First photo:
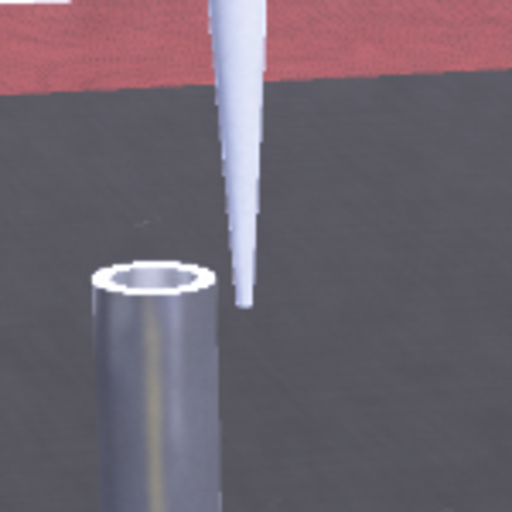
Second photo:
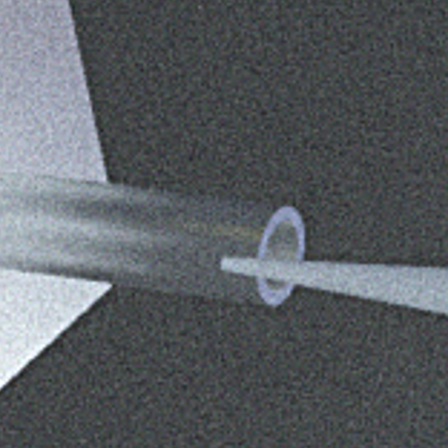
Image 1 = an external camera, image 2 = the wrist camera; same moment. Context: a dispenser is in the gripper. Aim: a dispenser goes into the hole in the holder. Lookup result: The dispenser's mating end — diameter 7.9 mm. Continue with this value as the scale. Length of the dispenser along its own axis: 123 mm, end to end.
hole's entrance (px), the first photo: (153, 278)
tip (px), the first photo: (244, 304)
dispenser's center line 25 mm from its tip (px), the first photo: (238, 51)
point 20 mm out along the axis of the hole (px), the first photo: (147, 80)
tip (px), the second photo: (224, 263)
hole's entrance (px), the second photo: (281, 255)
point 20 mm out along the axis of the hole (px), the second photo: (435, 275)
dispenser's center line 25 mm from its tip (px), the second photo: (438, 289)
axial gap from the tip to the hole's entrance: 0 mm
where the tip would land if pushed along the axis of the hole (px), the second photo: (222, 263)
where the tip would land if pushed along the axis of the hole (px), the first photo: (244, 306)
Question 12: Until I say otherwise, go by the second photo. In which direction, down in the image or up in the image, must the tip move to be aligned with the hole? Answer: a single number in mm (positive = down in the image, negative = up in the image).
-2
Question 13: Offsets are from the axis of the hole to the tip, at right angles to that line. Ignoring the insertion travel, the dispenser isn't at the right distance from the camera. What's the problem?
It's too close to the camera.
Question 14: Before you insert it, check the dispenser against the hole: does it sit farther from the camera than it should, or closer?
Closer
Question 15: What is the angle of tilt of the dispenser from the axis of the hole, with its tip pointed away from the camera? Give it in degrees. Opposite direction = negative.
0
